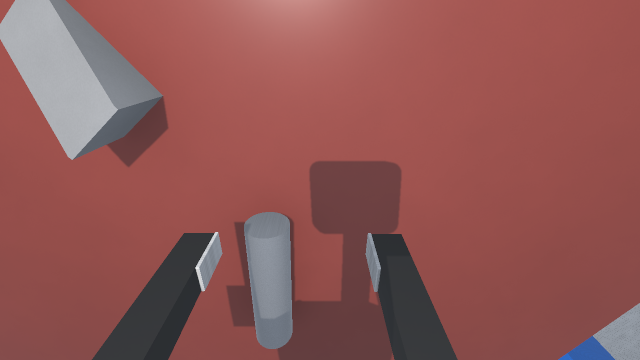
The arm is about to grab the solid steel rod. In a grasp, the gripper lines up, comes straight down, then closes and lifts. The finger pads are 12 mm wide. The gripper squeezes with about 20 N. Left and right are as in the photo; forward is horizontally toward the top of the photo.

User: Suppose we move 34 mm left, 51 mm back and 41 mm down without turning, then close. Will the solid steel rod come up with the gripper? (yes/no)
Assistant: yes
